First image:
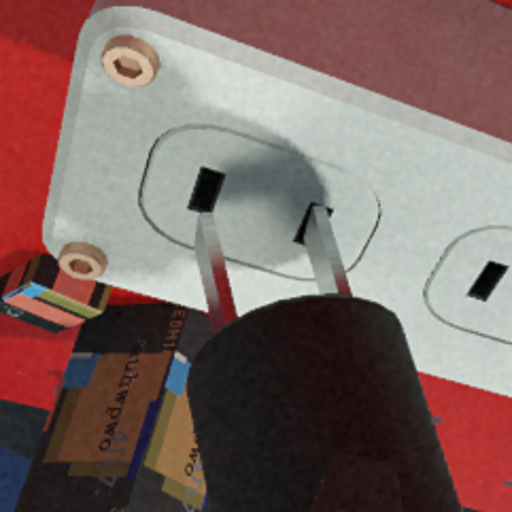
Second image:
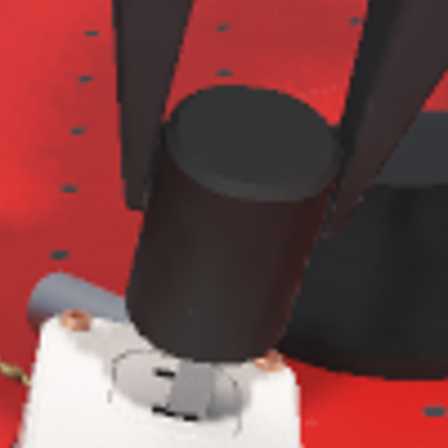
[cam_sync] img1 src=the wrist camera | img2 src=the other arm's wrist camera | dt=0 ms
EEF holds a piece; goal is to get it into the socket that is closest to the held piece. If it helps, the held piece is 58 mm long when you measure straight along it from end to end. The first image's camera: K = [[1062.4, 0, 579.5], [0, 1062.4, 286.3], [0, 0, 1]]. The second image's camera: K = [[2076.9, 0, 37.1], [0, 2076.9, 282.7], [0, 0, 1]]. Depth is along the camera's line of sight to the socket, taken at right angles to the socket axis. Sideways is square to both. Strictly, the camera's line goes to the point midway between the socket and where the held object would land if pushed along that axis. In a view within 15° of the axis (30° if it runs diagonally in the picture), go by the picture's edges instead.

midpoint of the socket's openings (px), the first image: (260, 209)
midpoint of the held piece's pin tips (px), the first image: (259, 223)
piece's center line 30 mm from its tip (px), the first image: (320, 453)
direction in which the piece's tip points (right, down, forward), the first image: [-0.35, -0.82, 0.45]
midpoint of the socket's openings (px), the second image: (175, 394)
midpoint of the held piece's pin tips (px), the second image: (184, 380)
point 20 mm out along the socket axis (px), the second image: (203, 288)
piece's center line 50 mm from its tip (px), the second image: (244, 172)
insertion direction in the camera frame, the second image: [-0.19, 0.88, 0.44]
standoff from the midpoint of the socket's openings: 2.9 mm
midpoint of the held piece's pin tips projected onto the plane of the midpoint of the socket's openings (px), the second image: (180, 396)
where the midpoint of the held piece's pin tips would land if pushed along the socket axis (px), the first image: (264, 205)

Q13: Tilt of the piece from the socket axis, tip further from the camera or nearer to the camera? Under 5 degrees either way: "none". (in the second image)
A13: further

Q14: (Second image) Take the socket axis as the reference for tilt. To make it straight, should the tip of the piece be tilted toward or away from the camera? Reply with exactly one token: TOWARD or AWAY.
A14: TOWARD

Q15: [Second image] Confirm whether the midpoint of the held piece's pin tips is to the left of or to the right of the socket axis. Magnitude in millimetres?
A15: right, 0.7 mm

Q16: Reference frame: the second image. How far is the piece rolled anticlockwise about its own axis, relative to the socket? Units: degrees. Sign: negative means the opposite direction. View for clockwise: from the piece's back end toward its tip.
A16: 6.9

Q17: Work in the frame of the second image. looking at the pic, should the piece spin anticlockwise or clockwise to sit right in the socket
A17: clockwise
